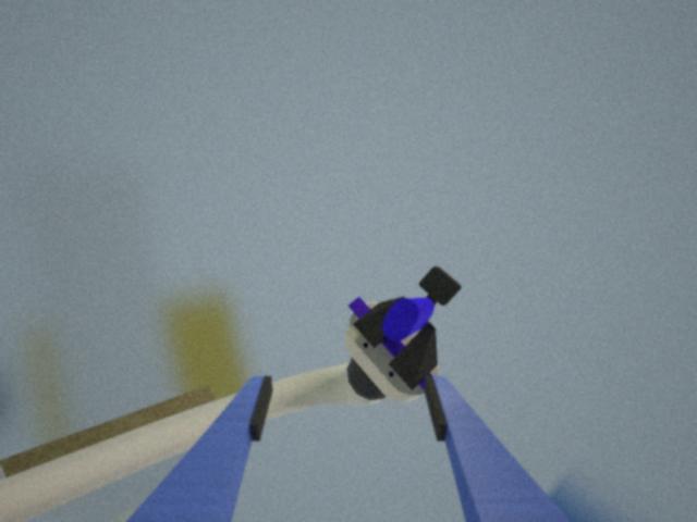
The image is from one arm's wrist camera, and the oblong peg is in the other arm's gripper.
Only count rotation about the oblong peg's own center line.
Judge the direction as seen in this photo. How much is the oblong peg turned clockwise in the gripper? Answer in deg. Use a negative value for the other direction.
-14
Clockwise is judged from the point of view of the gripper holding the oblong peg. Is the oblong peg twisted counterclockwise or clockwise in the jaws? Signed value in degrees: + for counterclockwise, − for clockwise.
-14
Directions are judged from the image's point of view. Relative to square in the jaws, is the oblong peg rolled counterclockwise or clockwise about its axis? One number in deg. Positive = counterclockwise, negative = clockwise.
+14
